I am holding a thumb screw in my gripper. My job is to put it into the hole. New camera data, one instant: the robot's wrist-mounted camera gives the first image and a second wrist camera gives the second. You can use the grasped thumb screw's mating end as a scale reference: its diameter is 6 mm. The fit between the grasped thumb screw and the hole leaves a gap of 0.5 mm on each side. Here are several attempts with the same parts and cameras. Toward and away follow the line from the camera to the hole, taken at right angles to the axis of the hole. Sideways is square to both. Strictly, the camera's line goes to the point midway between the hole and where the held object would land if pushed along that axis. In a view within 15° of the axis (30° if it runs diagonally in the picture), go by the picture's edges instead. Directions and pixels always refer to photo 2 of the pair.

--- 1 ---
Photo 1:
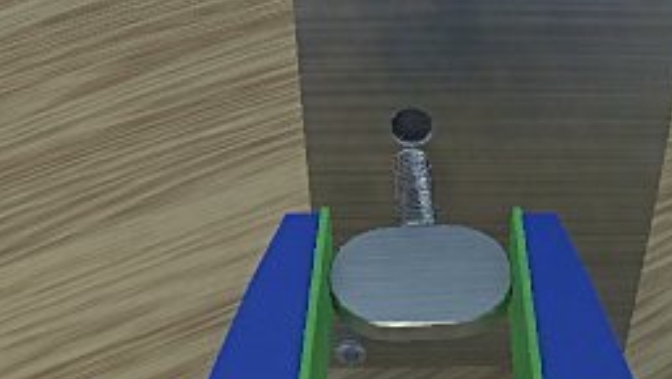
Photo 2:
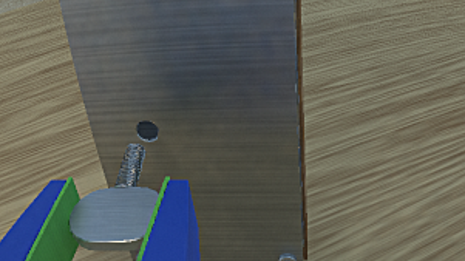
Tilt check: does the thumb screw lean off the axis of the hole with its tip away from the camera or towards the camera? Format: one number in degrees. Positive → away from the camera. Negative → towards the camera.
-5
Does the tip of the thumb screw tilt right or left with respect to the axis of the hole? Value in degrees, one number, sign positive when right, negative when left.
-6
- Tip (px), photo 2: (135,150)
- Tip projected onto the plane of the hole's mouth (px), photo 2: (146,127)

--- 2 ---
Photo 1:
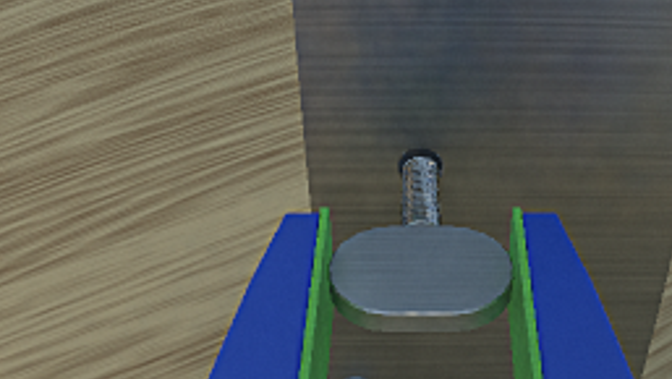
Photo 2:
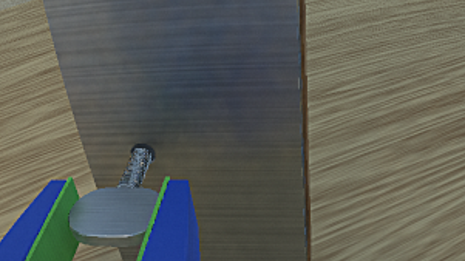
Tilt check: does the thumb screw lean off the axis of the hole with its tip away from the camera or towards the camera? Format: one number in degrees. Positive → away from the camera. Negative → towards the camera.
0
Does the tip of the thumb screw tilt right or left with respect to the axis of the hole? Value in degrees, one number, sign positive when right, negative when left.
0
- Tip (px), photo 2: (142,155)
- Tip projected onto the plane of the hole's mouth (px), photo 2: (143,153)

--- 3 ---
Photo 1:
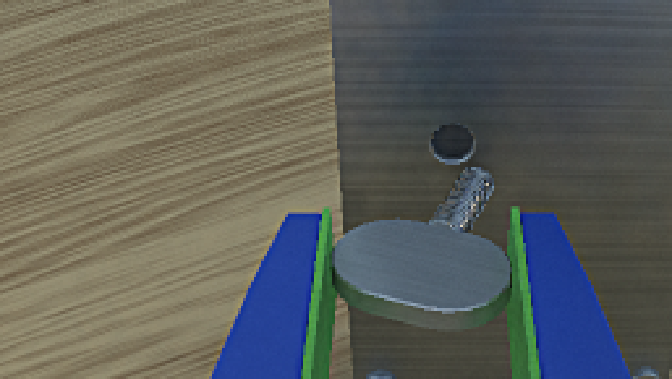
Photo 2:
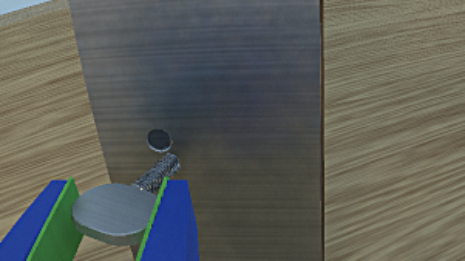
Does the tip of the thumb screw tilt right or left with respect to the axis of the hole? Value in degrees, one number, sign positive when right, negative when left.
19
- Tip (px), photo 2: (172,162)
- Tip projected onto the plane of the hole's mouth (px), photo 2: (175,155)

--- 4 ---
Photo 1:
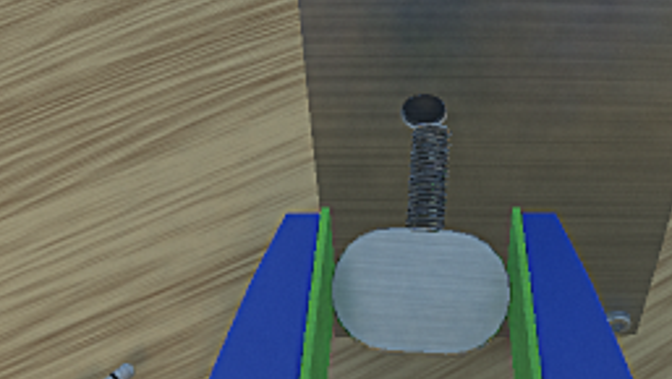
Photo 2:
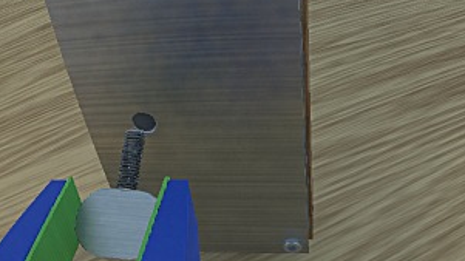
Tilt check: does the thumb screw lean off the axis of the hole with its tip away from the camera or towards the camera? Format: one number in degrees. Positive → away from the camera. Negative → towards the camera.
-27
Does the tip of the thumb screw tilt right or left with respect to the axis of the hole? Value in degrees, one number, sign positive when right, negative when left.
-10
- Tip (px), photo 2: (136,132)
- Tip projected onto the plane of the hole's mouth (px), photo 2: (144,111)

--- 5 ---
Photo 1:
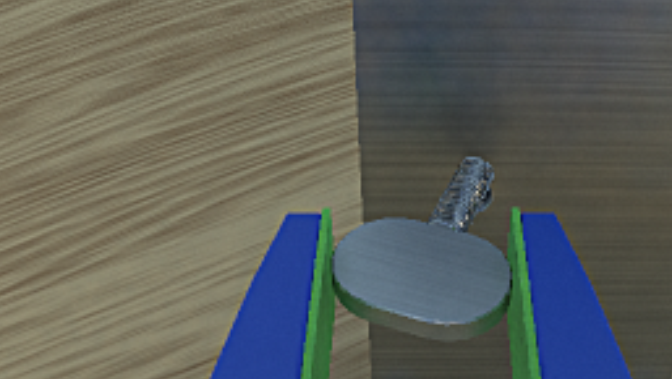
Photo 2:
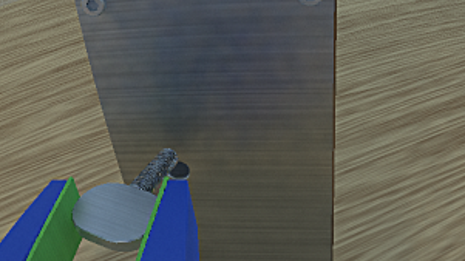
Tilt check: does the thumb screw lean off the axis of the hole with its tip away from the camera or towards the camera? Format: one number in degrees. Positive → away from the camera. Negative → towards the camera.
-10
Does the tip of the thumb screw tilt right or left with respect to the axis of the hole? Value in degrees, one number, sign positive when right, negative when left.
19
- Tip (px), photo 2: (170,155)
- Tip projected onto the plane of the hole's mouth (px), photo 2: (173,146)

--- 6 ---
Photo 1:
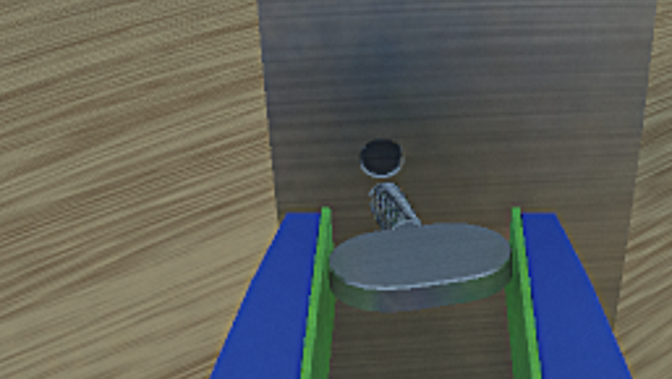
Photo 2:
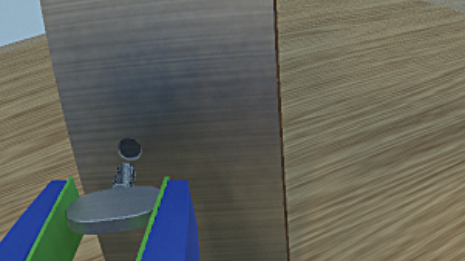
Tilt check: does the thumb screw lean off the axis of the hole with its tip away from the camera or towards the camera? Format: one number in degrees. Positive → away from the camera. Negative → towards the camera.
12
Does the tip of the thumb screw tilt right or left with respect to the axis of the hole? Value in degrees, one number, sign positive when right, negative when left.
-2
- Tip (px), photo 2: (126,171)
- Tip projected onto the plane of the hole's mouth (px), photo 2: (131,158)
